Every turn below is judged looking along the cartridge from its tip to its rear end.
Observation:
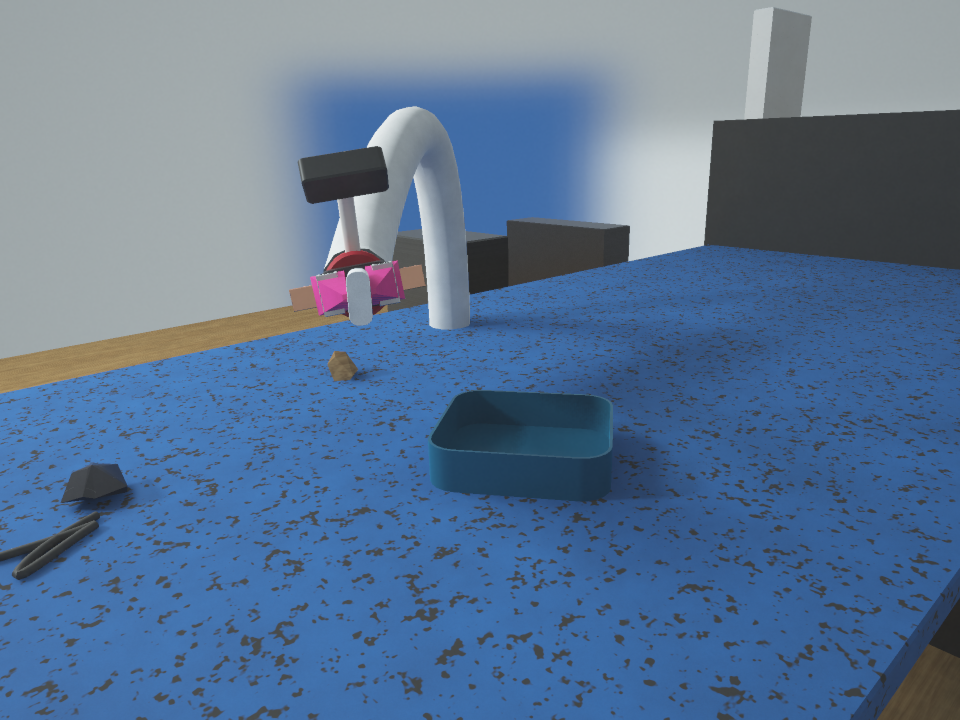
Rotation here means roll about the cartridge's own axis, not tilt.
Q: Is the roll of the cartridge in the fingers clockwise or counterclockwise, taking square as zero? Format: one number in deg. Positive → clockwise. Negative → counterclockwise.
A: 7
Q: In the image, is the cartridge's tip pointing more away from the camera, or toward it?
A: toward
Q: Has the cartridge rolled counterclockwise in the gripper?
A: no
